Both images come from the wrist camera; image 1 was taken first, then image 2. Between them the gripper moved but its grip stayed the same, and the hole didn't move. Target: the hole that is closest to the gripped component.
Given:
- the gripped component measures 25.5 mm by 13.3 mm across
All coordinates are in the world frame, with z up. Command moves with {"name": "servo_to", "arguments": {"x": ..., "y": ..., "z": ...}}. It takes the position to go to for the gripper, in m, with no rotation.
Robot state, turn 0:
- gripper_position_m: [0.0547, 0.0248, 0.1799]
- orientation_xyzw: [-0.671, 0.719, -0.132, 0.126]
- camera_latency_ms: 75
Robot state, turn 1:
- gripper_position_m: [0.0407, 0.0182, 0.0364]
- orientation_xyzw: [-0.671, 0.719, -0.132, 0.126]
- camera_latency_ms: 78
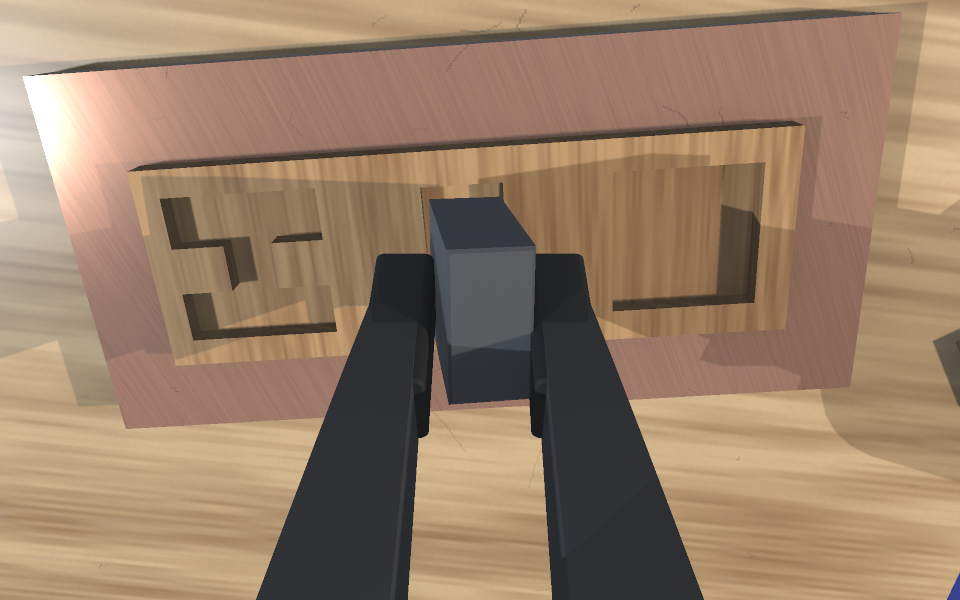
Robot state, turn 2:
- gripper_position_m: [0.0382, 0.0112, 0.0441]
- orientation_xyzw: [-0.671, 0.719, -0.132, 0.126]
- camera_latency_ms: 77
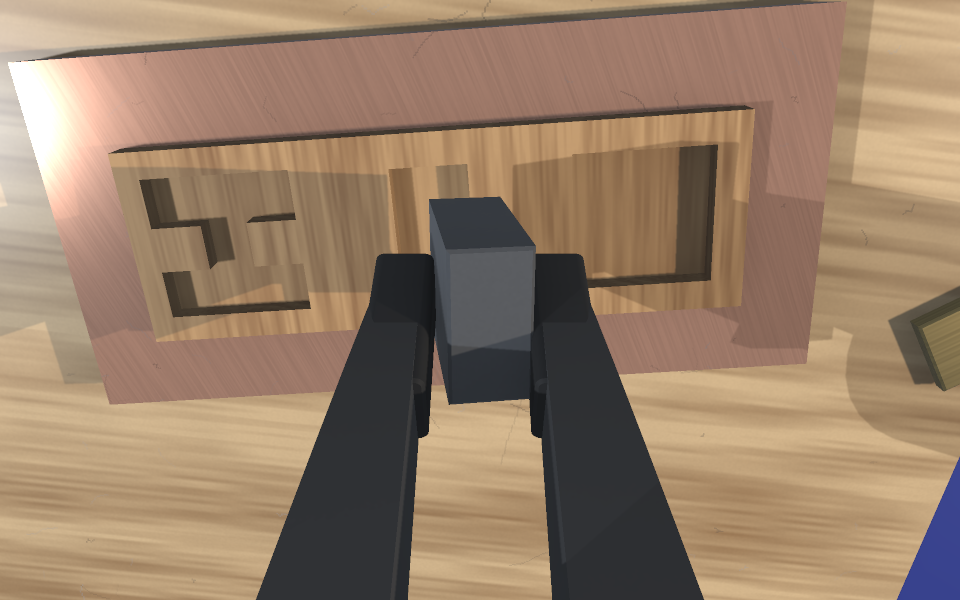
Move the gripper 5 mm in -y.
{"name": "servo_to", "arguments": {"x": 0.0382, "y": 0.0062, "z": 0.0441}}
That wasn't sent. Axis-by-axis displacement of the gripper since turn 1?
[-0.0025, -0.0070, 0.0077]
